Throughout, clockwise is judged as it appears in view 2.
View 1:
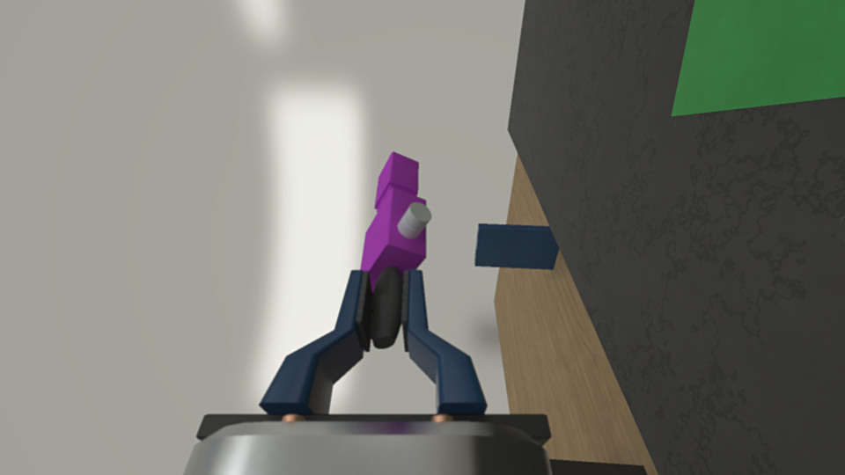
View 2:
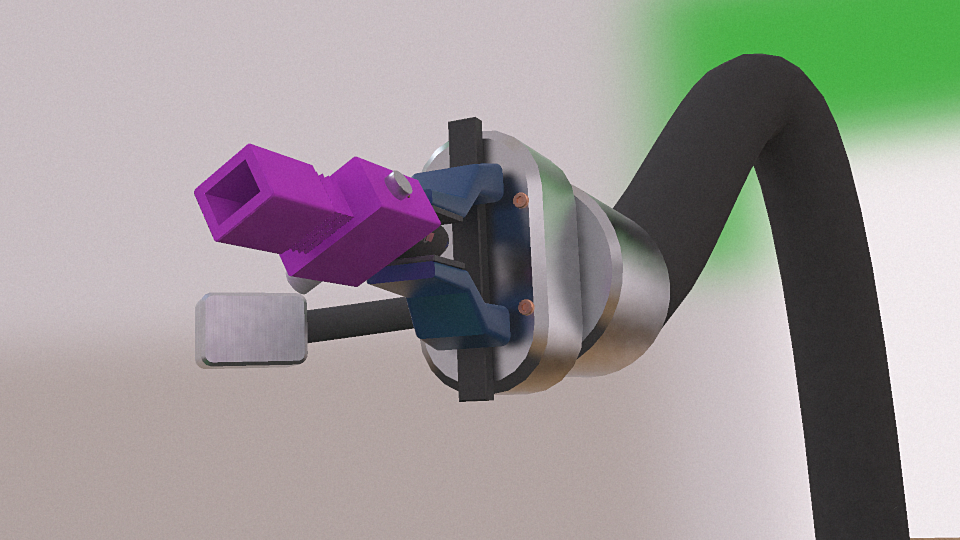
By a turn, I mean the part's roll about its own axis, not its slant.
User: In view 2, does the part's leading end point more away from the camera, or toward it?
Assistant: toward
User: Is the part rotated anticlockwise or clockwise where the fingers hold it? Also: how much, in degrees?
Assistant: 27 degrees anticlockwise
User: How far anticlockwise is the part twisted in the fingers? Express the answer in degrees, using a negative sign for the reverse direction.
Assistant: 27
